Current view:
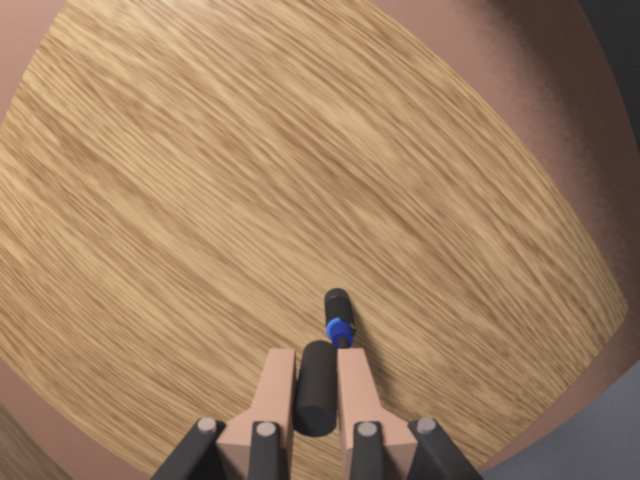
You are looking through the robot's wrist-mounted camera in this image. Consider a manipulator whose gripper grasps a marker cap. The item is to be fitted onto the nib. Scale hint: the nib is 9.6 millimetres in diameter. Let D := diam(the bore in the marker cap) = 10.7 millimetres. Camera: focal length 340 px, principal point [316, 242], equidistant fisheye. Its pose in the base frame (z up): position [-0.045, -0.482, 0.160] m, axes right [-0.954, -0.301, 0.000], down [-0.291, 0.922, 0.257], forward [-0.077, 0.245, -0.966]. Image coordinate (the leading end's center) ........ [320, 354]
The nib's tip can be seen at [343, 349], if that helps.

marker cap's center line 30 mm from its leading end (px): [314, 407]
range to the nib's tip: 13.5 cm
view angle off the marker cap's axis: 34°
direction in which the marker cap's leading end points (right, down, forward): [0.07, -0.26, 0.96]
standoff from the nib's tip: 0.0033 m
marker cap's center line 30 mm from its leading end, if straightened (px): [321, 407]
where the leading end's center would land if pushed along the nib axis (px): [320, 350]
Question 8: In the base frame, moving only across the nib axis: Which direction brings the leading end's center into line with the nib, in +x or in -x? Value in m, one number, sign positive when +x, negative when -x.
-0.0084
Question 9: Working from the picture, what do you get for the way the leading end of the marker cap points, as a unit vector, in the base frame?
[-0.06, -0.02, -1.00]
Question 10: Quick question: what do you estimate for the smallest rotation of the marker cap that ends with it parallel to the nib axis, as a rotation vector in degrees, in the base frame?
[1, -4, 0]
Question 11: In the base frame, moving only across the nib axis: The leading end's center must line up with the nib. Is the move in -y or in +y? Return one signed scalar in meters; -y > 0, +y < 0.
0.0030
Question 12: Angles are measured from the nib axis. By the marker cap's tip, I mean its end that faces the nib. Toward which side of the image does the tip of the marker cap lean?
Right
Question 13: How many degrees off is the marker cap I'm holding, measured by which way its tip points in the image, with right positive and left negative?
4°
